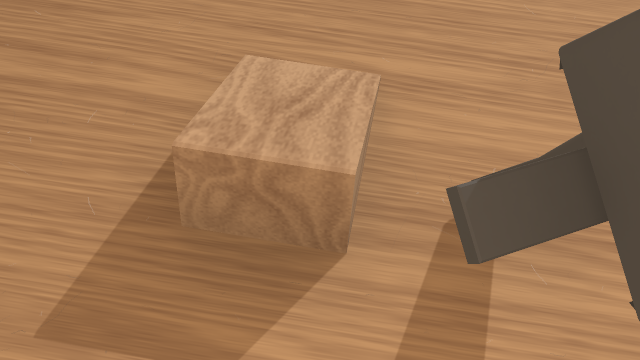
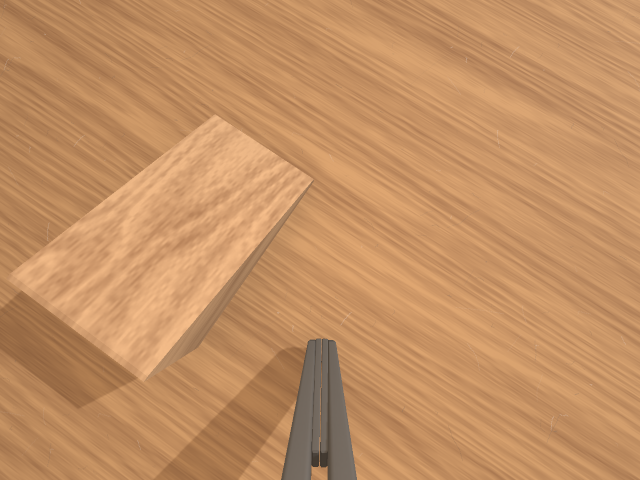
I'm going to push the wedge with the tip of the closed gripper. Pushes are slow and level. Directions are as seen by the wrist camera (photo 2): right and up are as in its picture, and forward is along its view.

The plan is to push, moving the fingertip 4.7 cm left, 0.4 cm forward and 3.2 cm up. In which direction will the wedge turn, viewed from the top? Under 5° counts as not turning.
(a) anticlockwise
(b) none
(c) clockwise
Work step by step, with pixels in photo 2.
The push goes from (321, 346) to (215, 269).
In photo 2, it goes mostly left.
The center of mass is at (176, 249). Projected to the push's height, it's at (185, 250).
The push's line passes through the center of mass.
Pushing left, through the center of mass, slides it with almost no turn.
Answer: b
